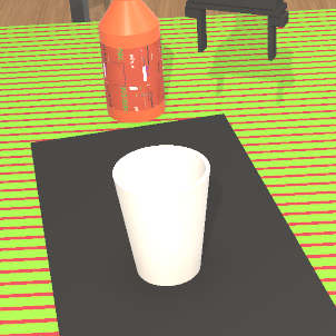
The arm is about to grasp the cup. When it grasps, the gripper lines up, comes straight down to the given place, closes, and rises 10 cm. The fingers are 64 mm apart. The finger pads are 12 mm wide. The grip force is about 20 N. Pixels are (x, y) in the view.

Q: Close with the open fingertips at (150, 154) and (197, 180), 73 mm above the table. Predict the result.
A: A finger hits the cup on the way in.
